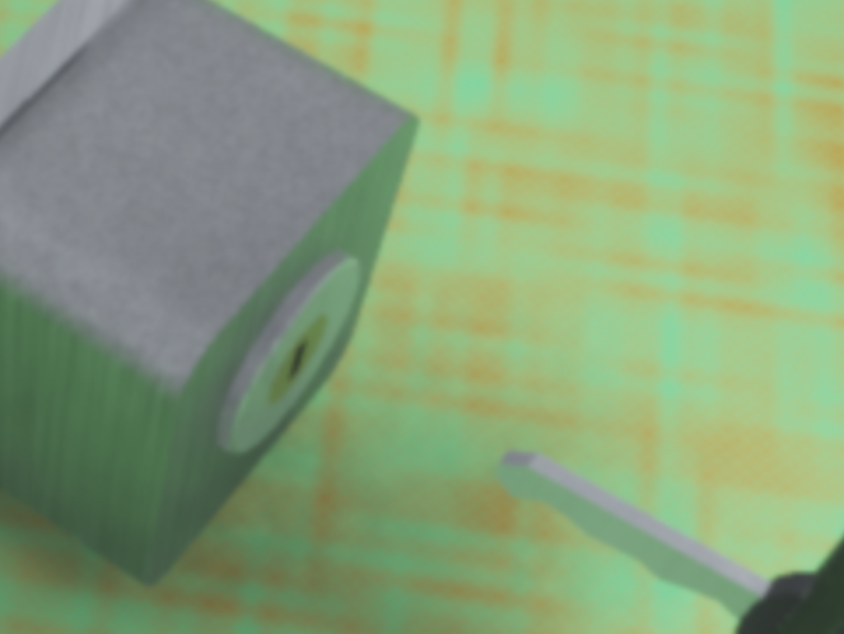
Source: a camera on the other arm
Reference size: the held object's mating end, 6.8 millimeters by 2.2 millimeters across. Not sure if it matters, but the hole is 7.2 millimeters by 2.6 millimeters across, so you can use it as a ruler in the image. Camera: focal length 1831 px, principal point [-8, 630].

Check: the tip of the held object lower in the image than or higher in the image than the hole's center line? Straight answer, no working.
higher
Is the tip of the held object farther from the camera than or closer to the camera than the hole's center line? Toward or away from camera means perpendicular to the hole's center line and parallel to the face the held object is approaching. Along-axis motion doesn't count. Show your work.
Leading end at [499, 461], hole at [297, 359]
Gap along the axis ≈ 28.3 mm
Pushed straight in, it lands at [289, 332]
Its miss has a component of 21.7 px closer to the camera
Scale that way ≈ 1.82 px/mm
Offset = 21.7 / 1.82 = 11.9 mm
Final answer: closer
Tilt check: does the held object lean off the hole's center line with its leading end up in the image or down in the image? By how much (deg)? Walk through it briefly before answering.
Leading end at [499, 461]
30 mm back along its center line: [745, 598]
If it were straight, that would be at [740, 609]
The difference has a component of 11.9 px up in the image
At about 9.52 px/mm, that's 11.9 / 9.52 = 1.2 mm
Its rear end leans asin(1.2 / 30) = 2° that way, so its leading end points down in the image
Final answer: down, 2 deg
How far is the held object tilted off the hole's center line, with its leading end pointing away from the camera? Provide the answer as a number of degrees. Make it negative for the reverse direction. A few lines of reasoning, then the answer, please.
If it were straight, the held object would be seen about 85° from end-on
It's seen about 89° from end-on
Its rear end leans 89 - 85 = 4° farther from the camera, so its leading end points closer to the camera
Final answer: -4
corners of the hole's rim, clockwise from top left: [308, 335], [298, 369], [286, 383], [296, 349]
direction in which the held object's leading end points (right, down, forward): [-0.83, -0.52, 0.21]
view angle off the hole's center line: 78 deg
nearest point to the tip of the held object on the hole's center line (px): [497, 483]
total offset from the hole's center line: 12.1 mm
